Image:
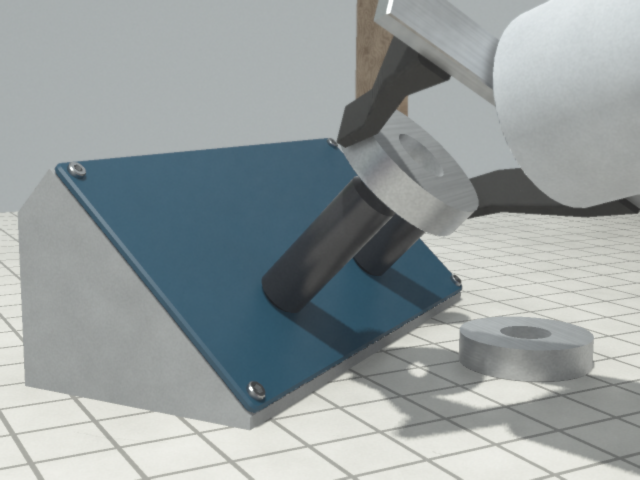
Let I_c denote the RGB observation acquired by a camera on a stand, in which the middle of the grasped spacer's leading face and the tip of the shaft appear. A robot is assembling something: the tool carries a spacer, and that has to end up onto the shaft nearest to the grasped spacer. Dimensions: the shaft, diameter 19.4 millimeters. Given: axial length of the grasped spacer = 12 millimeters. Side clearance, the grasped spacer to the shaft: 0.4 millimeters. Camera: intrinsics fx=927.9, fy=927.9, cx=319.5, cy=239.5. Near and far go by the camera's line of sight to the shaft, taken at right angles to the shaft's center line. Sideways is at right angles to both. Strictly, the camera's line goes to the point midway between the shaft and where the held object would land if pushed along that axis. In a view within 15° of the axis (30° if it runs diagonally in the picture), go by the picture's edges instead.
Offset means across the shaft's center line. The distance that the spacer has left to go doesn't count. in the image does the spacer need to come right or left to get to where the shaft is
left

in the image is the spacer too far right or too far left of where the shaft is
too far right

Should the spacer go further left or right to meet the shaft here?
left

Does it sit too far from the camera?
No.
